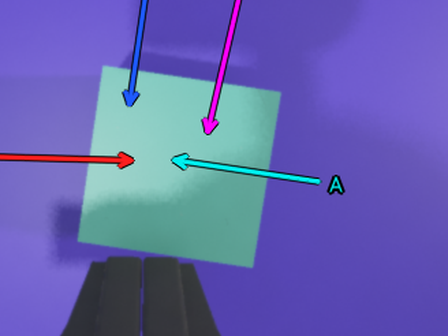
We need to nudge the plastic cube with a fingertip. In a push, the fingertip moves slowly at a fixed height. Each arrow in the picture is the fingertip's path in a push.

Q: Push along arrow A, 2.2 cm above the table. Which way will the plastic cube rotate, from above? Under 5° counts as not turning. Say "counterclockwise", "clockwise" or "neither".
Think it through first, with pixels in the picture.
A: The push goes from (318, 181) to (174, 160).
In the picture, it goes mostly left.
The center of mass is at (173, 157).
The push's line passes through the center of mass.
Pushing left, through the center of mass, slides it with almost no turn.
Answer: neither
